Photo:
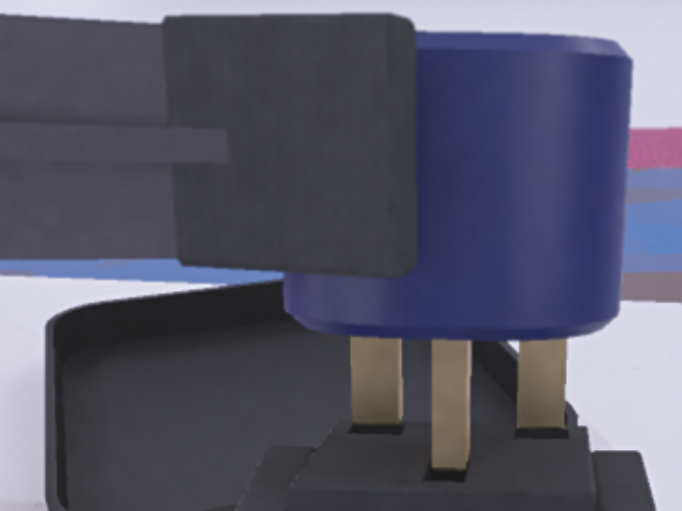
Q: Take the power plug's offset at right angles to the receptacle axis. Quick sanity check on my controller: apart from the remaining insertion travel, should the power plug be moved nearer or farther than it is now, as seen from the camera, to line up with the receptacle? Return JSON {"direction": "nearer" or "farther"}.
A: {"direction": "nearer"}
